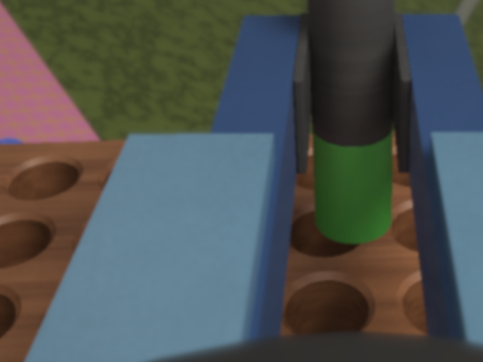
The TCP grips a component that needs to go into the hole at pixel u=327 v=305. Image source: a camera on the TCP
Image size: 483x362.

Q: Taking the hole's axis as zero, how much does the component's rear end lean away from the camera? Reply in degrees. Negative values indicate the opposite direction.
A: 0.9
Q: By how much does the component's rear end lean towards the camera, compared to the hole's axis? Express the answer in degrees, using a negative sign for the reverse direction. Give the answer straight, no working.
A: -0.9
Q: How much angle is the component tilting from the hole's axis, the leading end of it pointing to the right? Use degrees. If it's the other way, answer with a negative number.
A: 0.1
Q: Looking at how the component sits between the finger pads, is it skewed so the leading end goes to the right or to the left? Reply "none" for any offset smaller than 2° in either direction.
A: none
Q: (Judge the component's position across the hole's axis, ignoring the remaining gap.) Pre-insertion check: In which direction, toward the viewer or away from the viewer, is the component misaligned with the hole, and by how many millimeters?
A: Away from the viewer, 17.9 mm
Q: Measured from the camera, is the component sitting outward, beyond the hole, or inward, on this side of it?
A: Outward
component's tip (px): (353, 219)
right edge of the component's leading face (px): (391, 219)
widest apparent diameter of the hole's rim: 84 px
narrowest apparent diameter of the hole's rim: 62 px
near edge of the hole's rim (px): (327, 337)
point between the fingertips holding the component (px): (351, 54)
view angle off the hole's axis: 45.7°
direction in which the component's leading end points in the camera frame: [0.01, 0.92, 0.40]
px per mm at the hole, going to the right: 4.5
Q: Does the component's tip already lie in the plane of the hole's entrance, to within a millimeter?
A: no
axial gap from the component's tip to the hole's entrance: 9.1 mm
